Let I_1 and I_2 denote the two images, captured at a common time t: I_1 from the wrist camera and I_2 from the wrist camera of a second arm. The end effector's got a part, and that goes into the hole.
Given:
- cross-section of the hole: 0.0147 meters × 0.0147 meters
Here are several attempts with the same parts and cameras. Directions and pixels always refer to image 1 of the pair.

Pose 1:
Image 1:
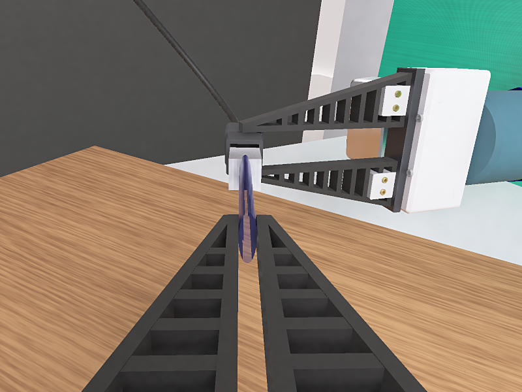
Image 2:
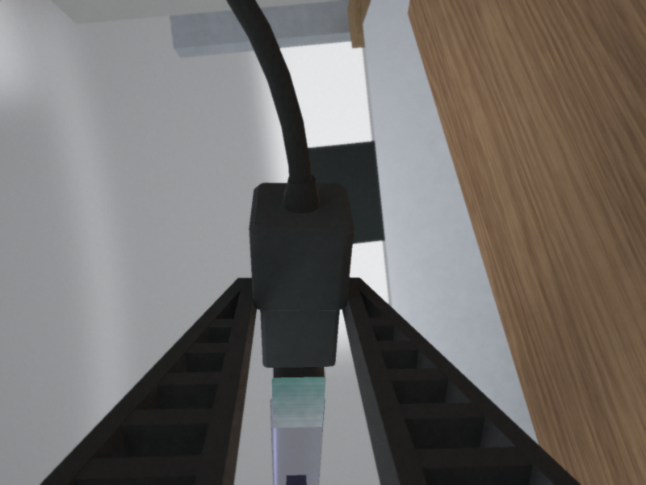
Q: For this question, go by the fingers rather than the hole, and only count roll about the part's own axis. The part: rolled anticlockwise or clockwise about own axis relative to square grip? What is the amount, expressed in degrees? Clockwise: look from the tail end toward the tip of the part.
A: 0 deg

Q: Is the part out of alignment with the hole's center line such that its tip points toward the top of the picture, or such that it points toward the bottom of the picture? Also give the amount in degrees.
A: 0 deg

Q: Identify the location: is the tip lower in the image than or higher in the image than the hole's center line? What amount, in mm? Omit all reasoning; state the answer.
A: 0 mm

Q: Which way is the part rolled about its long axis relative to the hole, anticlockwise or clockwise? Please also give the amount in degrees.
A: 0 deg

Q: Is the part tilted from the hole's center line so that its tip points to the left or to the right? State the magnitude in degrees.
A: 0 deg
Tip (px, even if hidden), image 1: [244, 161]
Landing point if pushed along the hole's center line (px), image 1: [244, 158]
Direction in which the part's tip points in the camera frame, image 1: [-0.04, -0.37, 0.93]

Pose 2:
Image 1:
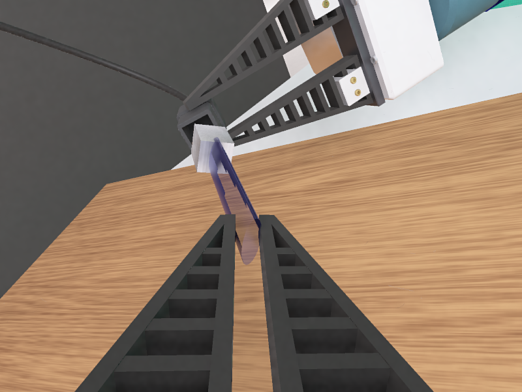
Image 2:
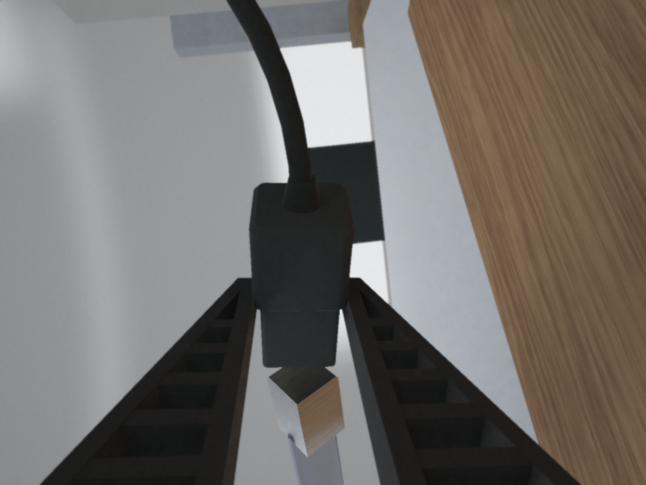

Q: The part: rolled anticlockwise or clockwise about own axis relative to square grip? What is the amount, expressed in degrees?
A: 9 deg clockwise

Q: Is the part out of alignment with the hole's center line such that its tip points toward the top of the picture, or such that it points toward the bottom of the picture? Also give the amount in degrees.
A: 6 deg up

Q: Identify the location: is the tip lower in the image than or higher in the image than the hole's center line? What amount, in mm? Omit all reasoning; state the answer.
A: 0 mm

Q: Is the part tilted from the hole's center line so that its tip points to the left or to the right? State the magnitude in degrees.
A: 8 deg left
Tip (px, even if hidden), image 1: [207, 139]
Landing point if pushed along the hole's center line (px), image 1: [207, 133]
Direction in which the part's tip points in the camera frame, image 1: [-0.26, -0.50, 0.83]

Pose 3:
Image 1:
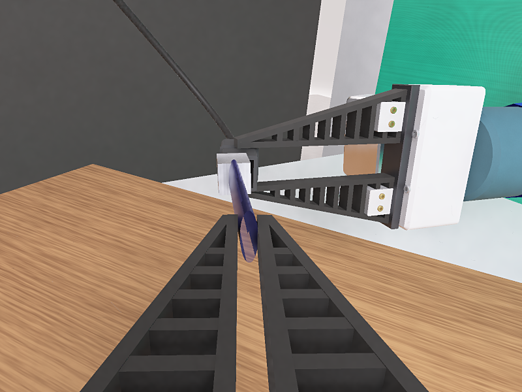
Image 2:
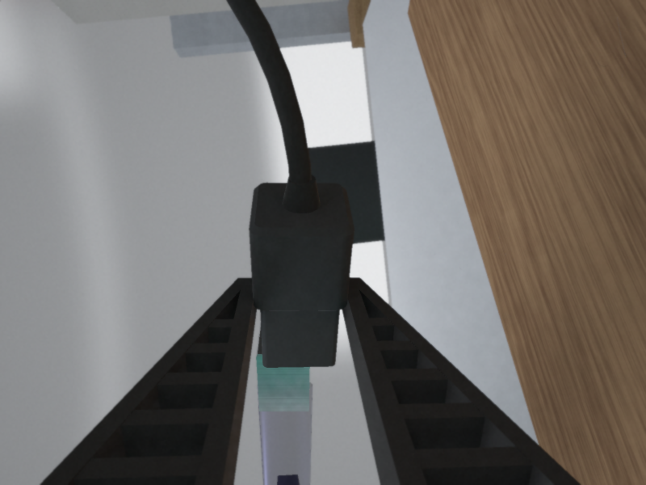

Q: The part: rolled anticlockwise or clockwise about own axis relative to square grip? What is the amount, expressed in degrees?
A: 2 deg anticlockwise

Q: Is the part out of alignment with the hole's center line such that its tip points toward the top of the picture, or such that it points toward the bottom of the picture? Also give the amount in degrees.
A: 1 deg up

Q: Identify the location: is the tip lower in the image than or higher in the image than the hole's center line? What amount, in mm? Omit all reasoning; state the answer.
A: 4 mm higher

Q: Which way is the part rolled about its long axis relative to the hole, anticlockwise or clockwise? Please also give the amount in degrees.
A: 2 deg anticlockwise

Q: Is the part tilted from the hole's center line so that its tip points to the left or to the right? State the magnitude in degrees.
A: 5 deg left
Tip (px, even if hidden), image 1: [231, 167]
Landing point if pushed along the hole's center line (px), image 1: [231, 166]
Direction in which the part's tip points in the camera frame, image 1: [-0.13, -0.33, 0.94]

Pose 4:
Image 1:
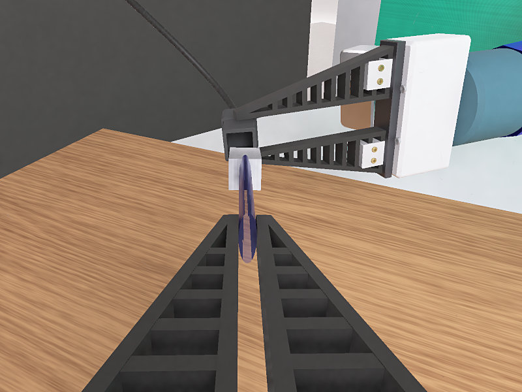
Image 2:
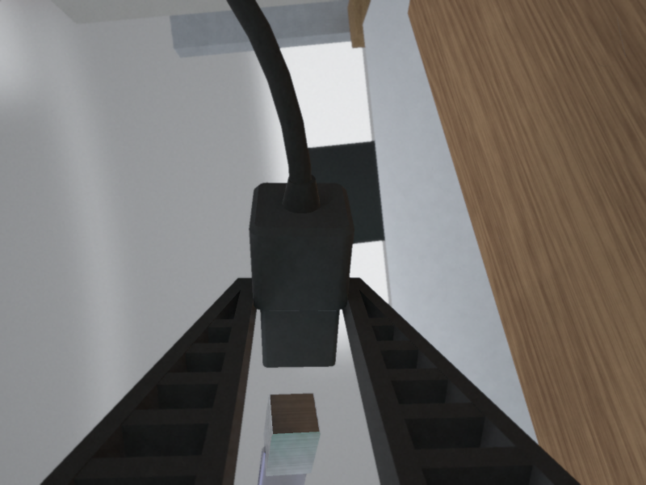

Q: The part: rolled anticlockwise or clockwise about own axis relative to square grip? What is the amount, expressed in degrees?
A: 0 deg

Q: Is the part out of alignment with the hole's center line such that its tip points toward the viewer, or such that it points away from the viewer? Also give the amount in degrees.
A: 6 deg away

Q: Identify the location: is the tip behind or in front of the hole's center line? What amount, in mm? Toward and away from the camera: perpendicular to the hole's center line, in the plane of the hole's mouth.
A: 1 mm in front

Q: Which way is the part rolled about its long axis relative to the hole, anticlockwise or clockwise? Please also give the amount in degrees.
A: 5 deg clockwise

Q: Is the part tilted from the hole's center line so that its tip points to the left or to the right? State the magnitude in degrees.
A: 0 deg
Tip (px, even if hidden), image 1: [244, 161]
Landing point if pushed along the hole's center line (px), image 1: [243, 142]
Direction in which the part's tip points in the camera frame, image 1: [-0.04, -0.37, 0.93]
